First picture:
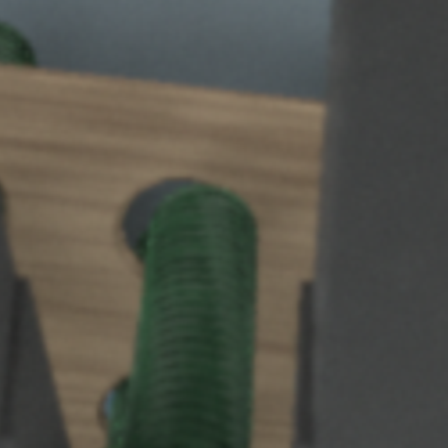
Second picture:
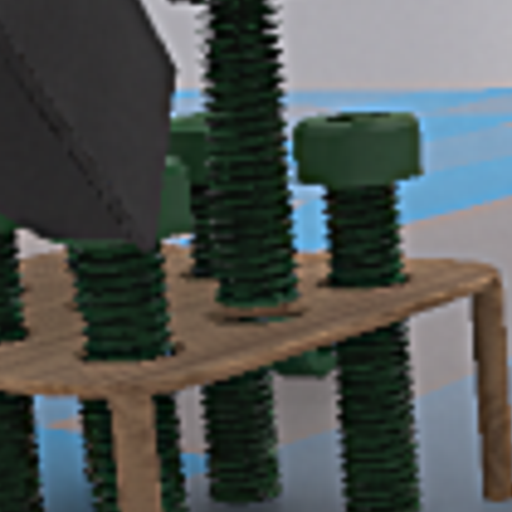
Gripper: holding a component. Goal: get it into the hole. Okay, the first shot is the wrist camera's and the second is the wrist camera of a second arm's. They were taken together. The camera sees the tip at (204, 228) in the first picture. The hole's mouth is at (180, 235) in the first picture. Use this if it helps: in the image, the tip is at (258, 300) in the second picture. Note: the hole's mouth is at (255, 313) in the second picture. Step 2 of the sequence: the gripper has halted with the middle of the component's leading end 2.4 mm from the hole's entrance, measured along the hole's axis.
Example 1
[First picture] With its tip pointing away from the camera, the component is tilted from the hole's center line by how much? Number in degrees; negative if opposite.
0

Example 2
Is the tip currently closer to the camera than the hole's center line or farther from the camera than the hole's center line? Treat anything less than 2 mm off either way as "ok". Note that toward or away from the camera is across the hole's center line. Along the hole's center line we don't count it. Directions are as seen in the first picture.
closer
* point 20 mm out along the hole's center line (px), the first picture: (168, 344)
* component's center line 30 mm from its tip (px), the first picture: (190, 405)
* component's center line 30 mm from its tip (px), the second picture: (242, 78)
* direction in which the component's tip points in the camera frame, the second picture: [0.06, 1.00, 0.03]
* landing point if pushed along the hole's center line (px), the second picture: (259, 318)
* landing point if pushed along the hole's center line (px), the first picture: (205, 216)

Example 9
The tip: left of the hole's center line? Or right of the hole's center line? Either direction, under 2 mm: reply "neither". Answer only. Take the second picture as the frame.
neither
